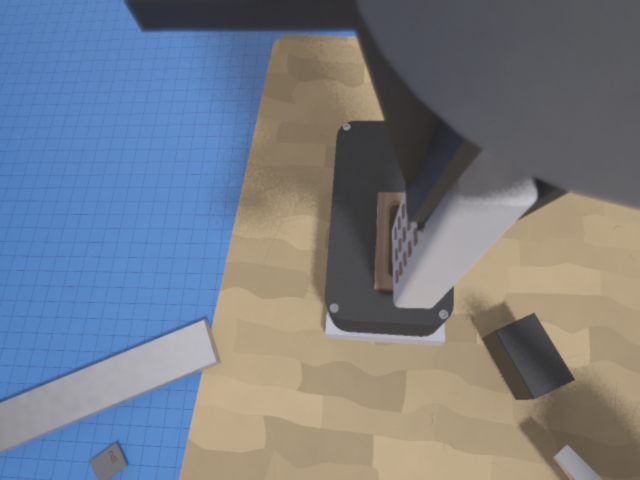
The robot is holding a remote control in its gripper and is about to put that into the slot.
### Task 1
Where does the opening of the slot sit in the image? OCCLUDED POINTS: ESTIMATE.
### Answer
(408,239)
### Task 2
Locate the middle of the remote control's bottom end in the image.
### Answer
(412,266)
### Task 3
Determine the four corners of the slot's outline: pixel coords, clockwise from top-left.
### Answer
(389,203), (427,204), (427,278), (387,276)
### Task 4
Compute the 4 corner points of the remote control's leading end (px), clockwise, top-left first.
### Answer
(394,229), (427,230), (431,306), (396,305)
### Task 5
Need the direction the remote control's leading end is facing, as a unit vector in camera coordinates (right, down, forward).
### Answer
[0.03, 0.34, 0.94]
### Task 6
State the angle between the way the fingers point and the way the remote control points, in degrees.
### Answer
6°
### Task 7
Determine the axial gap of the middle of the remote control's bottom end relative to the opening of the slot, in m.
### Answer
0.0215 m
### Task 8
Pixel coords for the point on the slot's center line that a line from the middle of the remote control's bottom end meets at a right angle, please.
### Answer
(412,223)
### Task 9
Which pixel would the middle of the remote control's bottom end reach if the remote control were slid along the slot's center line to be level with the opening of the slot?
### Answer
(408,278)
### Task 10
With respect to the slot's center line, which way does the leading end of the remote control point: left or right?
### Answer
Left
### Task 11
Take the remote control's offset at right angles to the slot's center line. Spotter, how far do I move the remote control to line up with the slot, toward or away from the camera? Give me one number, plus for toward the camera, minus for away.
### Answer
-20.4 mm
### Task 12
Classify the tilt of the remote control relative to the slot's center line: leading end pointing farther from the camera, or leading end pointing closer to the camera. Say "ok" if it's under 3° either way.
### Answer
ok
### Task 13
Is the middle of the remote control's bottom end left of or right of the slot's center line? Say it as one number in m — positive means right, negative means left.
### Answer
0.0056
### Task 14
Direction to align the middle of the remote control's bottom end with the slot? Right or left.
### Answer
Left
